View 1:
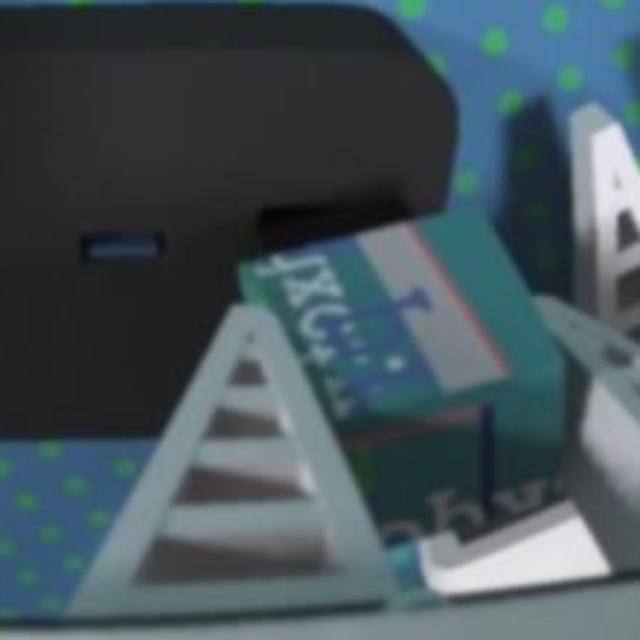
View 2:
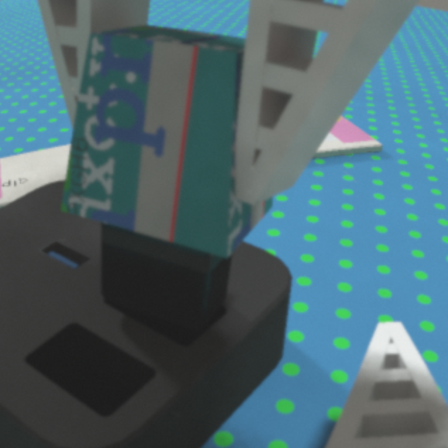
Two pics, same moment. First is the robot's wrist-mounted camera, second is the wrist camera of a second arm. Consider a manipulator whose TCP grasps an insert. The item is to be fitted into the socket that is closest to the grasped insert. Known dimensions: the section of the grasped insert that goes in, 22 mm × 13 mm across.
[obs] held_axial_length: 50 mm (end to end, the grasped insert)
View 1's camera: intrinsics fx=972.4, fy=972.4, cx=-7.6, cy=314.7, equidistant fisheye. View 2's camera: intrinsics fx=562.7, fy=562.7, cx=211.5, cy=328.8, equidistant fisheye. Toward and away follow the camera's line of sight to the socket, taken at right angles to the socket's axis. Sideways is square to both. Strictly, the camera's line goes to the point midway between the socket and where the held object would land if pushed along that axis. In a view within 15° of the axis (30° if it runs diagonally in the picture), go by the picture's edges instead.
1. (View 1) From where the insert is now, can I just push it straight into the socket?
No. Tilt the insert's back end 5° to the left and 7° further from the camera, pivoting on its tip. Roll it 14° clockwise, as seen from its back end. Then push it straight in.
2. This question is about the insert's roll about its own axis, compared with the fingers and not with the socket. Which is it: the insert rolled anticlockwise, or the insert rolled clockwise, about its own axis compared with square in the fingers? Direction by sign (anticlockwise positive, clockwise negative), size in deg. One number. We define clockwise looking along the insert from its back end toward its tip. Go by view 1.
14
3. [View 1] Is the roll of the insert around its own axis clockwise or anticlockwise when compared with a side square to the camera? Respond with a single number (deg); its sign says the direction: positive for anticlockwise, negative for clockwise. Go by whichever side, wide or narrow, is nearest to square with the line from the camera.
-20
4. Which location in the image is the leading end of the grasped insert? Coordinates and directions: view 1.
(332, 251)
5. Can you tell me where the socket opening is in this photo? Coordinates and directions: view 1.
(330, 245)
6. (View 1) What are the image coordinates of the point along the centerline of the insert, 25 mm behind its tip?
(384, 337)
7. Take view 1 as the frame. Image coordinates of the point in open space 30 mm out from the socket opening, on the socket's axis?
(383, 380)
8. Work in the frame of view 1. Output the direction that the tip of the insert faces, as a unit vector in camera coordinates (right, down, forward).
[0.05, -0.47, 0.88]
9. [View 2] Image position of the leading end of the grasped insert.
(163, 299)
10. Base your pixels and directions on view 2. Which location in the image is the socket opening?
(164, 305)
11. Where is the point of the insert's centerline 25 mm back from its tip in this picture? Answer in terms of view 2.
(172, 180)
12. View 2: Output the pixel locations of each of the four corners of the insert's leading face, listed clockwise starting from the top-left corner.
(101, 299), (132, 271), (224, 300), (199, 332)
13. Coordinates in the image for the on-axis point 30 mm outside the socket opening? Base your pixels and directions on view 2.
(155, 168)
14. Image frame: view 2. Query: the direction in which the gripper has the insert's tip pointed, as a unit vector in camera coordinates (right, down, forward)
[-0.11, 0.80, 0.59]
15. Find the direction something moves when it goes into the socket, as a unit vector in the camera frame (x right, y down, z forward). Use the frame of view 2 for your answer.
[0.00, 0.74, 0.68]
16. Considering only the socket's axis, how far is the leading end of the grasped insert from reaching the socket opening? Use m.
0.001 m
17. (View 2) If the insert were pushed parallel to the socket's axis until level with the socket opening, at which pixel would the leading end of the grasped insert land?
(164, 305)
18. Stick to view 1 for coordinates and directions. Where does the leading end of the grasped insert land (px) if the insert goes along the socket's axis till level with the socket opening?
(330, 245)
